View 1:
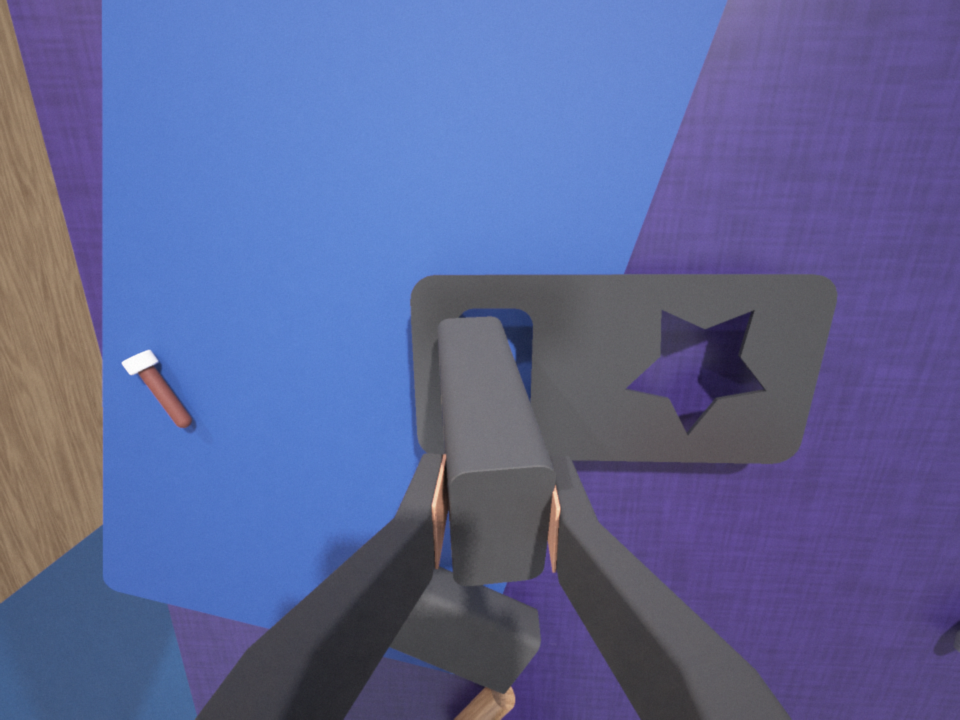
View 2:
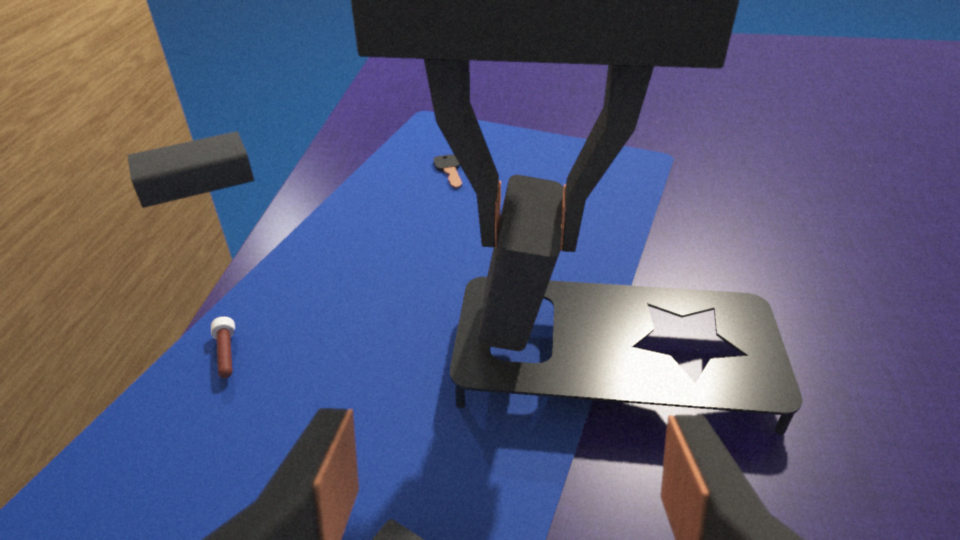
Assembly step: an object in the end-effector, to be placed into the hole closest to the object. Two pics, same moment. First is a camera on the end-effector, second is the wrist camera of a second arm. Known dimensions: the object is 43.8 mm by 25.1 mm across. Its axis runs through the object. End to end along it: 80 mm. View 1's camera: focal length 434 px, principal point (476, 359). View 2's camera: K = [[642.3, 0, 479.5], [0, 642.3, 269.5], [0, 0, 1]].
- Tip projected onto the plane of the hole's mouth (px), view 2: (505, 321)
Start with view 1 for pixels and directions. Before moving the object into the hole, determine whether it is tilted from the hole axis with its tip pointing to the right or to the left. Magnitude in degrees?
10° left
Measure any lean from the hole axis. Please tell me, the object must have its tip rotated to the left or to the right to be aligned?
To the right.
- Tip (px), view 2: (505, 312)
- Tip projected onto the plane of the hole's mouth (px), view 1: (471, 361)
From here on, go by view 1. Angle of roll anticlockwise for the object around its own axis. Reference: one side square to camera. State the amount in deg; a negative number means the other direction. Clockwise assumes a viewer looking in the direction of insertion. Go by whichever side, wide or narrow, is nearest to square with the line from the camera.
-9
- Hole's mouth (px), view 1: (494, 367)
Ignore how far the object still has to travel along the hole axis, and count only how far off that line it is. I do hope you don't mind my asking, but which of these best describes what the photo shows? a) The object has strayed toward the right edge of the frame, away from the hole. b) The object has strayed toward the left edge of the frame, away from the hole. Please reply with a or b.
b
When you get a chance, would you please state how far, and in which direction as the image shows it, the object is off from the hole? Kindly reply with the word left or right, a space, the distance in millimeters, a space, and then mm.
left 10 mm
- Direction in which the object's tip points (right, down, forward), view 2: [-0.12, 0.58, 0.80]
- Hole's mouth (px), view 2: (523, 326)
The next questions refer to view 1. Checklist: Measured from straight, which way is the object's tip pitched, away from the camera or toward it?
The tip is pitched 12° toward the camera.
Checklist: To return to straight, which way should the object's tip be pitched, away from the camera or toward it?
The tip should be pitched 12° away from the camera.
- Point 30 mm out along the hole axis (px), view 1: (493, 394)
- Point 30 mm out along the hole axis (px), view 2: (525, 283)
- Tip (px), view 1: (470, 366)
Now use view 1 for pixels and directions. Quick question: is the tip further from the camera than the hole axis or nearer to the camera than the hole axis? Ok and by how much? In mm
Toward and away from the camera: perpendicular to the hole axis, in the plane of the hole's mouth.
2 mm nearer
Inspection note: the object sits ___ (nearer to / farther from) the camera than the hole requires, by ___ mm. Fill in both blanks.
Nearer to, 2 mm
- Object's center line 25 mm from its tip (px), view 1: (477, 402)
